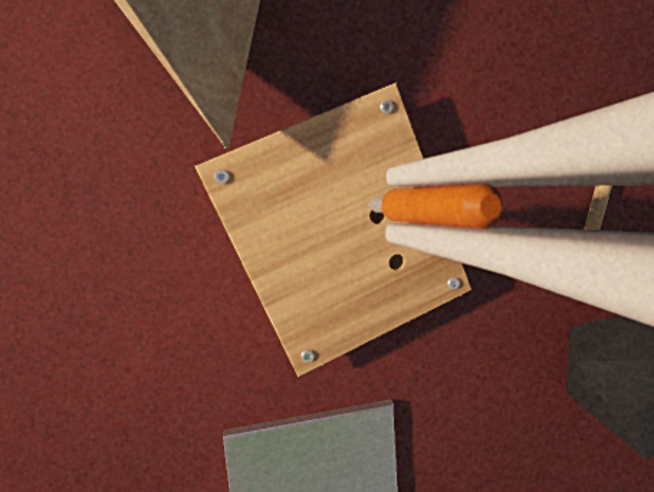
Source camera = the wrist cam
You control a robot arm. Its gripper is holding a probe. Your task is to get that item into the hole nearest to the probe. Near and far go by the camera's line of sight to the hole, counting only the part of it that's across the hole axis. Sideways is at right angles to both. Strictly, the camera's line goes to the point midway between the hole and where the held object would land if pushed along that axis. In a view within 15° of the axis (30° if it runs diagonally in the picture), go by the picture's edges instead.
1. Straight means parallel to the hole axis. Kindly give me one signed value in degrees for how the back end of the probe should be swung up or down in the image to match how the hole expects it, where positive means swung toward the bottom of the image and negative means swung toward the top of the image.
+8°
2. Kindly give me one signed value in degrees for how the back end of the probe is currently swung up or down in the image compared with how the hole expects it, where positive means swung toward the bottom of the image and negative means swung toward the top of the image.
-8°
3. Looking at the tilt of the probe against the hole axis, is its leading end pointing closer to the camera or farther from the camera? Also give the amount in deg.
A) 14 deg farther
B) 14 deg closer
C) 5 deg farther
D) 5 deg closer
D
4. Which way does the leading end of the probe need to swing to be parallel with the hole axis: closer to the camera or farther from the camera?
Farther
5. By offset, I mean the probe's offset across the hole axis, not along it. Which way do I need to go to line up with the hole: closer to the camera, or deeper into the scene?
Deeper into the scene.
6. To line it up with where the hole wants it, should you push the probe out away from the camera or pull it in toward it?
Push out
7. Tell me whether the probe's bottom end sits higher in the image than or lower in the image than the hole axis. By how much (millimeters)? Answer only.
Higher, 2 mm
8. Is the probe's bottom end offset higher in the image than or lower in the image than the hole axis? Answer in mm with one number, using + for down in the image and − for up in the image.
-2
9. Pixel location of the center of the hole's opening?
x=378, y=215
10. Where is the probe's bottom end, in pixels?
x=369, y=204
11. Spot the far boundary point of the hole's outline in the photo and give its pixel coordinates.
x=385, y=218
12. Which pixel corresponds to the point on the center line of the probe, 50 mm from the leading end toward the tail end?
x=462, y=206
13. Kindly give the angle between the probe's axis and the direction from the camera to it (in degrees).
22 deg
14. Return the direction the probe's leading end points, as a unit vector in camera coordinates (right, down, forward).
[-0.36, -0.05, 0.93]
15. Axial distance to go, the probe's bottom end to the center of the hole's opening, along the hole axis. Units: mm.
1 mm
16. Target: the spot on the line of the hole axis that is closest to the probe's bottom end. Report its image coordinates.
x=379, y=216
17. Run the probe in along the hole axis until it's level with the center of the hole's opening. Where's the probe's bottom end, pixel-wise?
x=367, y=204
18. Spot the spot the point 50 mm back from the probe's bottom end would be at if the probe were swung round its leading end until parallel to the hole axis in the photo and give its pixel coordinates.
x=431, y=230
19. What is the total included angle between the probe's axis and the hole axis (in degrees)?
10 deg
